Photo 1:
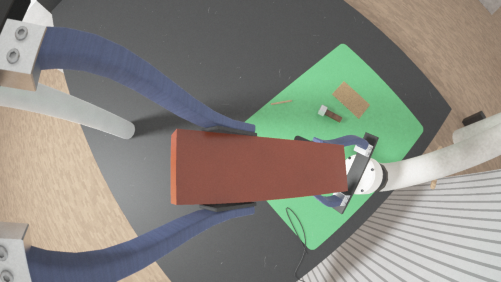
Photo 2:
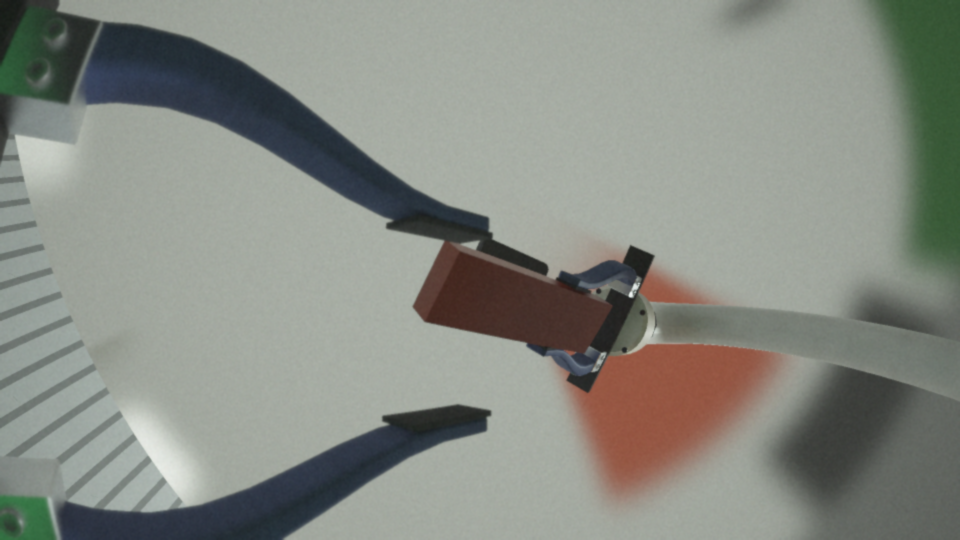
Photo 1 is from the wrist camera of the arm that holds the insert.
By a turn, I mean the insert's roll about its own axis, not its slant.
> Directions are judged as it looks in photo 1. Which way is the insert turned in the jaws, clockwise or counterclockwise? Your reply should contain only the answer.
Counterclockwise
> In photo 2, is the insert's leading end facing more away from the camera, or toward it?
Toward
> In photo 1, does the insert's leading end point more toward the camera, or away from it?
Away
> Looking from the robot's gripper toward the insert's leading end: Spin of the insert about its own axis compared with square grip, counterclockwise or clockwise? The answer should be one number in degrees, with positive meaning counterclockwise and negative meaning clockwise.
6
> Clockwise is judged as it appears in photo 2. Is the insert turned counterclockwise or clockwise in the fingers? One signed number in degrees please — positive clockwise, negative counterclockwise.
6
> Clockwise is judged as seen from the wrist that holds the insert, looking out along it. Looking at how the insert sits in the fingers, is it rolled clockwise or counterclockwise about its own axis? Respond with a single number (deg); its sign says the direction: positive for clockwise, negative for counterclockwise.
-6
